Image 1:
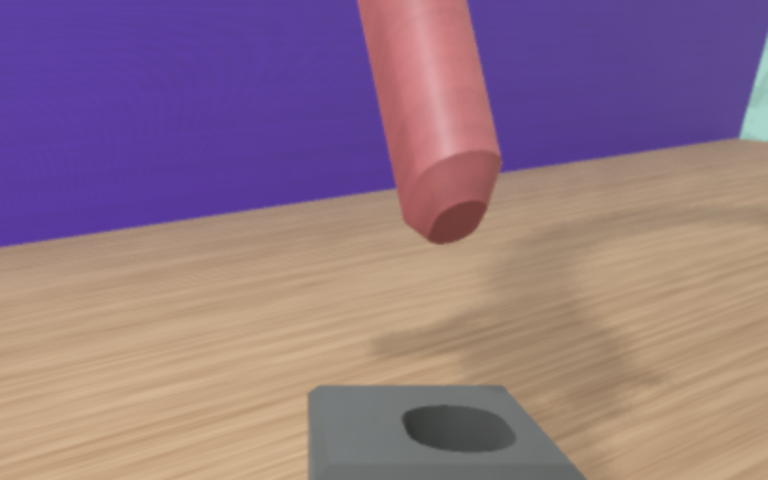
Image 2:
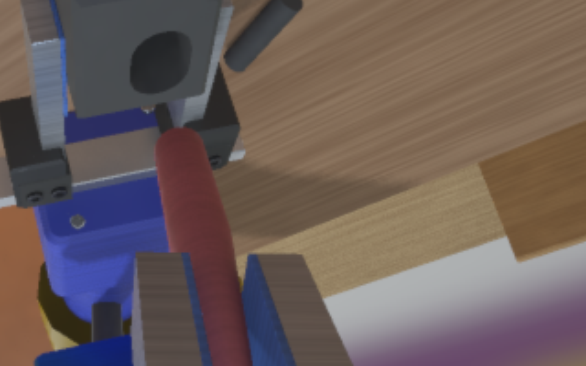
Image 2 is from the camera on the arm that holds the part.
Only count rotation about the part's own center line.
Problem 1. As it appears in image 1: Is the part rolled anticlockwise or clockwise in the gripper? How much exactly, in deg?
11° clockwise
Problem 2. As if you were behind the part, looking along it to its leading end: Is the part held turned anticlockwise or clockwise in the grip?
Anticlockwise
